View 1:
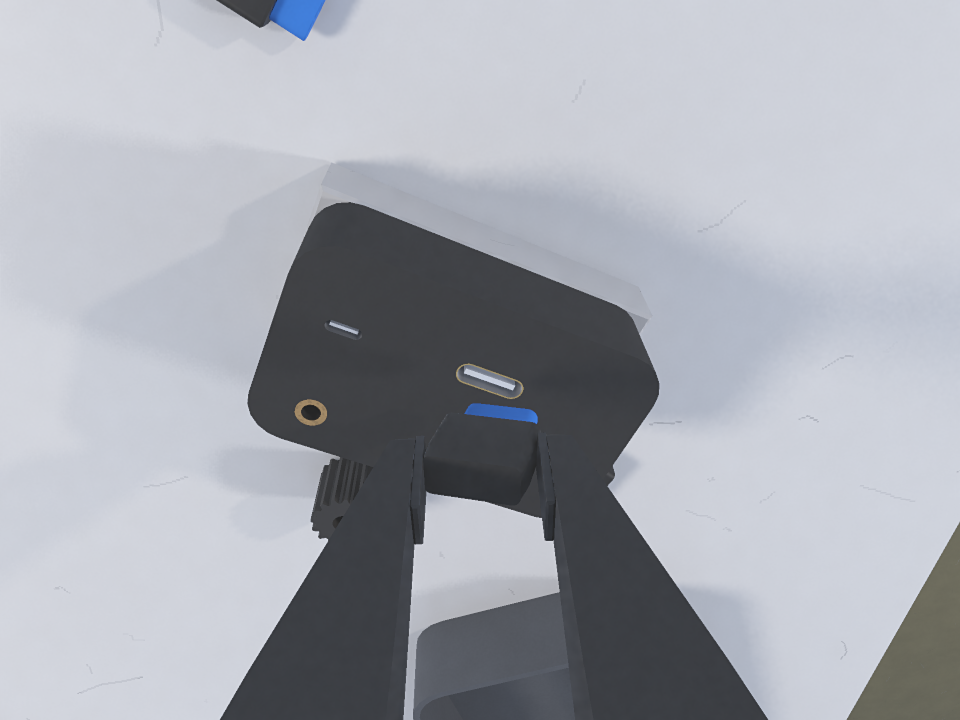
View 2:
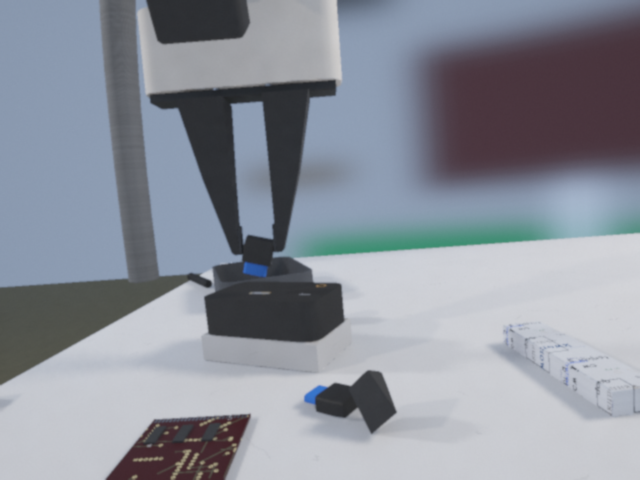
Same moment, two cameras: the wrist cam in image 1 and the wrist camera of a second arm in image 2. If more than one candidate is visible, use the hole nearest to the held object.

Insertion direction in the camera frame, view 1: [-0.02, -0.53, 0.85]
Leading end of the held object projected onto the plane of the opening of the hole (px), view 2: [256, 293]

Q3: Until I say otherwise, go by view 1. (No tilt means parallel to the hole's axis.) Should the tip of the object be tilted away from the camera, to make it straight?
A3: No

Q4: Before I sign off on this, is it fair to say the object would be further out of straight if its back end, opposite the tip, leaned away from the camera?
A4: No
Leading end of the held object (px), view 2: [254, 274]
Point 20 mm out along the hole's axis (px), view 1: [493, 433]

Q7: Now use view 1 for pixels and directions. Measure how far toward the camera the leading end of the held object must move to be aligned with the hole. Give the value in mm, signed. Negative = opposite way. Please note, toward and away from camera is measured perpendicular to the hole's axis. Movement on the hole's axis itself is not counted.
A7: -0.1
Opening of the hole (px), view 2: [259, 293]
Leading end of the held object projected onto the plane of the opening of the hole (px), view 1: [498, 380]

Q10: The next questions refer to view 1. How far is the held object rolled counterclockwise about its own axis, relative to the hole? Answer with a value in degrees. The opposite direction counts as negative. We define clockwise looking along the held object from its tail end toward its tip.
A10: 25.2

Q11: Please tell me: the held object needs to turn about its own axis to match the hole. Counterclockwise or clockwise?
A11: Clockwise
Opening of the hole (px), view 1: [489, 381]
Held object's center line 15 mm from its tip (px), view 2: [258, 254]
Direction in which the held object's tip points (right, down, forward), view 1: [0.26, -0.39, 0.88]

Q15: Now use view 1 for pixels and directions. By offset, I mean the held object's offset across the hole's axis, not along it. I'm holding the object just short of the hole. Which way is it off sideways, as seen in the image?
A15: Right.

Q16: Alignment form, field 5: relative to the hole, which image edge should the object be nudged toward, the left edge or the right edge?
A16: Left edge
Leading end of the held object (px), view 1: [502, 415]

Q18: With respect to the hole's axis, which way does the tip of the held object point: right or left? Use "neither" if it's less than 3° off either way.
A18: Right

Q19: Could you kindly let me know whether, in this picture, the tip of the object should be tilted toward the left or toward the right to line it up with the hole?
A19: The tip should be tilted toward the left.

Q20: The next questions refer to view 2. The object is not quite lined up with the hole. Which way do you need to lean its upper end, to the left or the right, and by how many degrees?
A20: To the left, 14.4°
